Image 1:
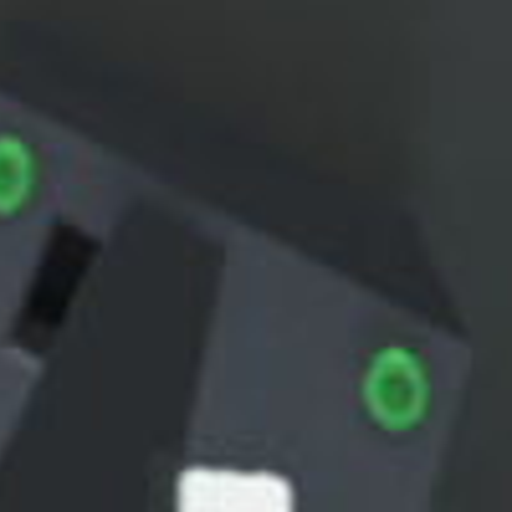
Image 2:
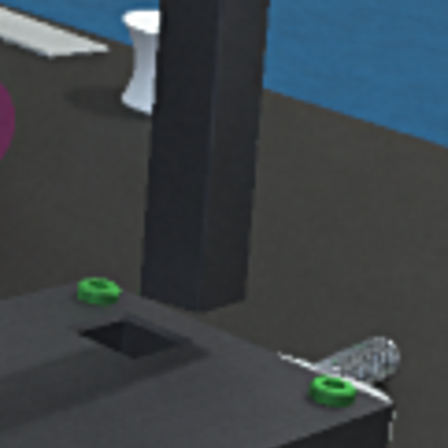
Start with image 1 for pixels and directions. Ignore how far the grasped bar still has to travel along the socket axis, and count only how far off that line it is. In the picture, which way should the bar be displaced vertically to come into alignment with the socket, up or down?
Down
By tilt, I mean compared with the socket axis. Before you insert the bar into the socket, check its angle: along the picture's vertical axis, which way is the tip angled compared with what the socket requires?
Down
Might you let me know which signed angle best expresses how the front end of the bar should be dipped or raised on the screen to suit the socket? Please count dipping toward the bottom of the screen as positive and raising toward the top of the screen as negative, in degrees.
-2°
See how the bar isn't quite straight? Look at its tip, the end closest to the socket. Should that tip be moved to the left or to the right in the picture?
Left
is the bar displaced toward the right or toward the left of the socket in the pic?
toward the right
